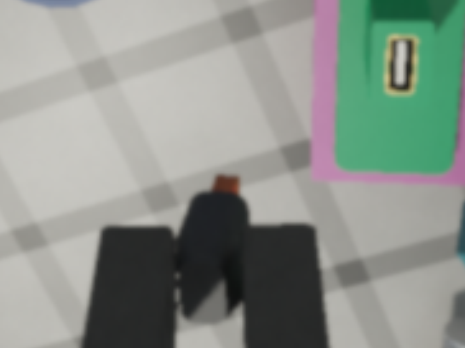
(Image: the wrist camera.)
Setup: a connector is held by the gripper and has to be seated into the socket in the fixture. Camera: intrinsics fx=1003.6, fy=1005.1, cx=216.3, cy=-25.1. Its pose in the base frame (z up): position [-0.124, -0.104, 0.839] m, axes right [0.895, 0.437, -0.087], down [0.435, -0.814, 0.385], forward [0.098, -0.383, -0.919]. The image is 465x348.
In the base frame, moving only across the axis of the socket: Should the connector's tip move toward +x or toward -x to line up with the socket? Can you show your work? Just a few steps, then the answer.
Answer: Move to the right ≈ 31.6 mm, along [0.87, 0.49, 0.00]
Move further from the camera ≈ -10.6 mm, along [0.49, -0.87, 0.00]
x: 31.6 × 0.87 + -10.6 × 0.49 = 22.3 mm
Answer: +x
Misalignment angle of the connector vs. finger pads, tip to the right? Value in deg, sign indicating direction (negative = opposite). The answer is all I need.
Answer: 9
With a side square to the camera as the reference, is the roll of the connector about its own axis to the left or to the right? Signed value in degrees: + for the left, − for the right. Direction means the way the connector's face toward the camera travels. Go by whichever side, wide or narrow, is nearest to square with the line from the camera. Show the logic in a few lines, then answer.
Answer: Across its tip, its midline runs from [217, 201] to [241, 202]
Square to the camera, that would run from [217, 198] to [241, 206]
So it's rolled about 18° to the left
Answer: 18
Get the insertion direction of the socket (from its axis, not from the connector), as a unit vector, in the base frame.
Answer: [0.00, 0.00, -1.00]
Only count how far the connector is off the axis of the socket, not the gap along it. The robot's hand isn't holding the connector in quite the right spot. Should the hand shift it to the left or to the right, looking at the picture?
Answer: It should shift it to the right.
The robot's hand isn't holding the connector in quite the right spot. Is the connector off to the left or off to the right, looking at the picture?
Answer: It's off to the left.
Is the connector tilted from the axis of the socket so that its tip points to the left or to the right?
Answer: Right
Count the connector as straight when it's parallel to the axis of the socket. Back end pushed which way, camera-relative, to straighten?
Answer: Away from the camera.
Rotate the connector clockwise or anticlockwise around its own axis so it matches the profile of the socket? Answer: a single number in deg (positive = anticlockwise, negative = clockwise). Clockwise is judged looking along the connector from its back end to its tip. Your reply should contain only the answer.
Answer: -3
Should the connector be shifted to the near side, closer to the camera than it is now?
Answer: Yes
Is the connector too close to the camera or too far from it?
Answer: Too far
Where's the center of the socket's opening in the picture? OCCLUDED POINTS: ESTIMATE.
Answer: [401, 65]
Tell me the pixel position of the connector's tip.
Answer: [229, 202]
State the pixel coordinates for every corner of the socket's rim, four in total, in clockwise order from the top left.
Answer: [390, 37], [415, 38], [412, 91], [387, 91]
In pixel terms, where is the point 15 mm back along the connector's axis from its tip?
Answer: [214, 251]
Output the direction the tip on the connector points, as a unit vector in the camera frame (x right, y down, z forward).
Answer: [0.17, -0.31, 0.94]
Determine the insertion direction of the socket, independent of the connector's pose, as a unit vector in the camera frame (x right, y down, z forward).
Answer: [0.09, -0.39, 0.92]
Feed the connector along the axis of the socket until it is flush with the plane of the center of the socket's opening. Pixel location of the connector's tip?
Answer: [240, 113]
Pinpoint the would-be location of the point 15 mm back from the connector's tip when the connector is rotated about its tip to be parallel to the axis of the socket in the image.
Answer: [222, 258]
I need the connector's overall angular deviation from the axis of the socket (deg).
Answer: 6 degrees
